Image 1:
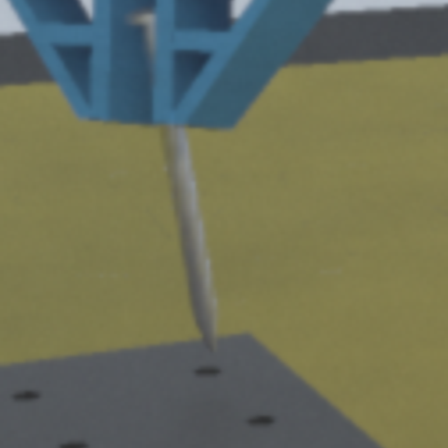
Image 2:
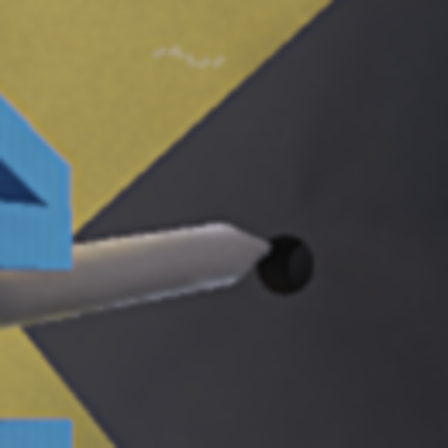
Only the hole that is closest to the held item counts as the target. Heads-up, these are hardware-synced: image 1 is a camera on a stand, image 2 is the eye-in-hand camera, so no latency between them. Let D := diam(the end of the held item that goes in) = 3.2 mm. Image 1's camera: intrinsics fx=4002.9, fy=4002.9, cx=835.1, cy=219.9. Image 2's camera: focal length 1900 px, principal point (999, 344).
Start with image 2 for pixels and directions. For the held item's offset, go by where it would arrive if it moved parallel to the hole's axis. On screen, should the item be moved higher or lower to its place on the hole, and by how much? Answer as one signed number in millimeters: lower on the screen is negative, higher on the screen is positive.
-1 mm

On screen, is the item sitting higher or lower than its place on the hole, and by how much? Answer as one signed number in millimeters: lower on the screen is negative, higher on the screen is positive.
+1 mm

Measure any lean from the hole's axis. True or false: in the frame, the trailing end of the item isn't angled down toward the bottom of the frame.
False
